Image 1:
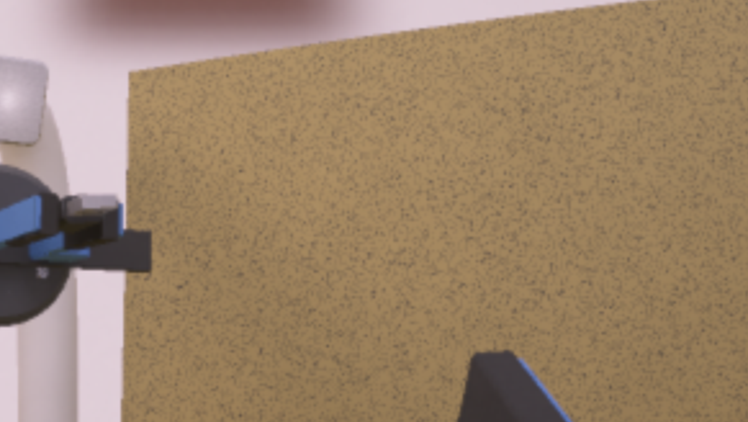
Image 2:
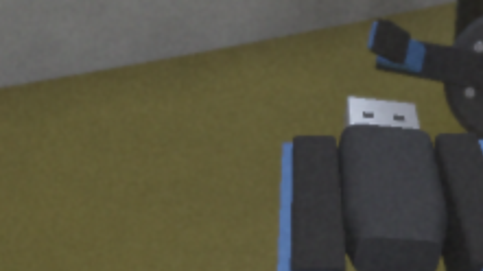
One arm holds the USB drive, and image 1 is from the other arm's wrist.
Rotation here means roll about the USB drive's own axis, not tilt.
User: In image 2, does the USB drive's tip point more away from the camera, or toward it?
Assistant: away
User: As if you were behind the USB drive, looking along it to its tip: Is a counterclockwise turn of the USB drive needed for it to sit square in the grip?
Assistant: yes
